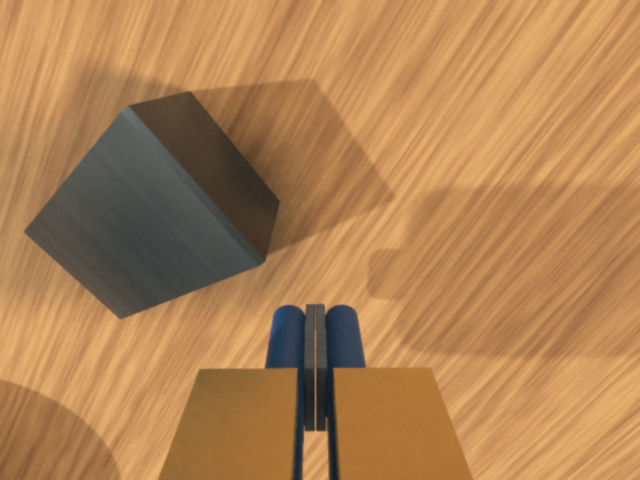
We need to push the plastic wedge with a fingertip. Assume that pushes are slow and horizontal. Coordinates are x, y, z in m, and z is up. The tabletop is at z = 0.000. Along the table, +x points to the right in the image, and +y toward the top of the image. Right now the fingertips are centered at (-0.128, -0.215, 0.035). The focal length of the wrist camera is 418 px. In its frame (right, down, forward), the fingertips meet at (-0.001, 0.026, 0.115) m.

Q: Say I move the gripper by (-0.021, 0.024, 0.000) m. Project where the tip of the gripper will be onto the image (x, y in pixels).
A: (230, 255)

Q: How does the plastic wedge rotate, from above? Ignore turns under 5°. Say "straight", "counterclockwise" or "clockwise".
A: counterclockwise
